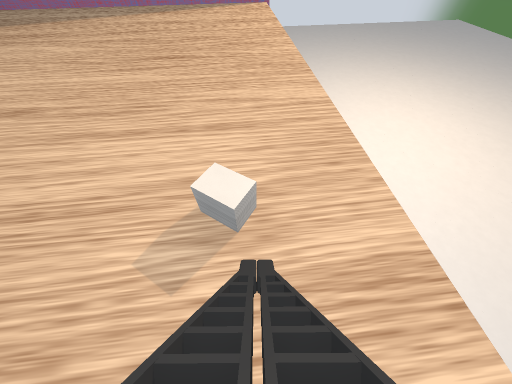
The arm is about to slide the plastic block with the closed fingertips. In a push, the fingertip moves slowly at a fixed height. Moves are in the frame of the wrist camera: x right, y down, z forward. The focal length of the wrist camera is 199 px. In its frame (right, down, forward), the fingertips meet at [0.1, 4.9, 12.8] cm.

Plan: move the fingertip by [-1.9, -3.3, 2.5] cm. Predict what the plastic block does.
It slides along with almost no turn.
